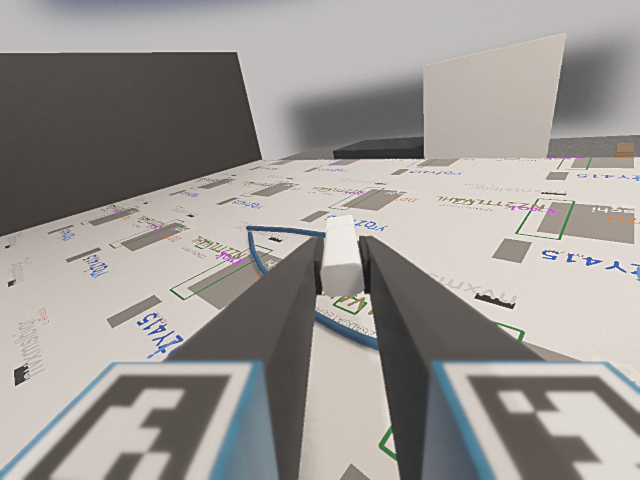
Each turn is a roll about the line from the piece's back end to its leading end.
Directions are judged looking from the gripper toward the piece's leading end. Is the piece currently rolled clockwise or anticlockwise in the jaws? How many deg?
6 degrees anticlockwise

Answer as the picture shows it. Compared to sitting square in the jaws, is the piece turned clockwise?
no
